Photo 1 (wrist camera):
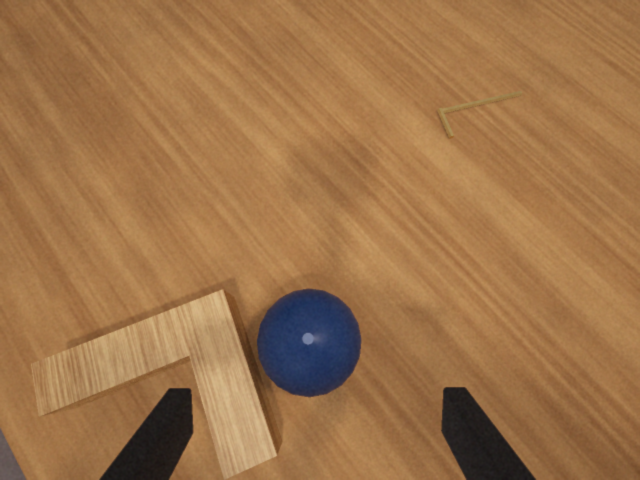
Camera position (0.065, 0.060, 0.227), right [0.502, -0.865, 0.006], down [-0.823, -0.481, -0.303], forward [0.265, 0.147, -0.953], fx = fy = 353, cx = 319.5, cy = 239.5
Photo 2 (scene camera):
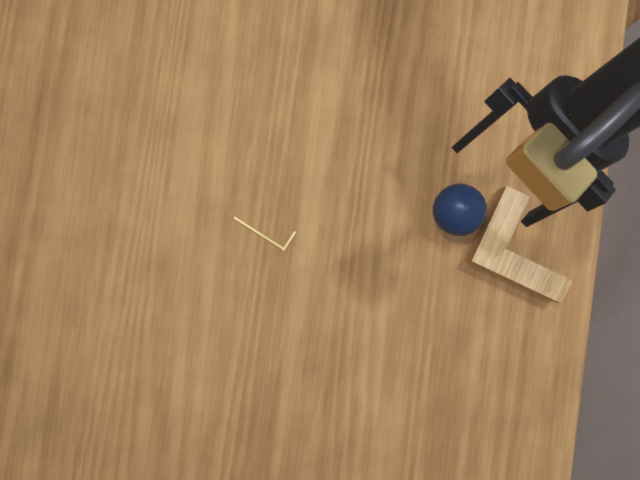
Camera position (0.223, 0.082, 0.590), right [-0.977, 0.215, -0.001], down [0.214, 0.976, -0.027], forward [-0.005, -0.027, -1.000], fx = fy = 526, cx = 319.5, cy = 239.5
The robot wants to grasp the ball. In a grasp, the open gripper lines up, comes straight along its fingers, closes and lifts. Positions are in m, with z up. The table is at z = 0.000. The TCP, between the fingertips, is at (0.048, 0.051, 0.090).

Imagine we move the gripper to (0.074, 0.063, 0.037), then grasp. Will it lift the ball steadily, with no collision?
Yes.
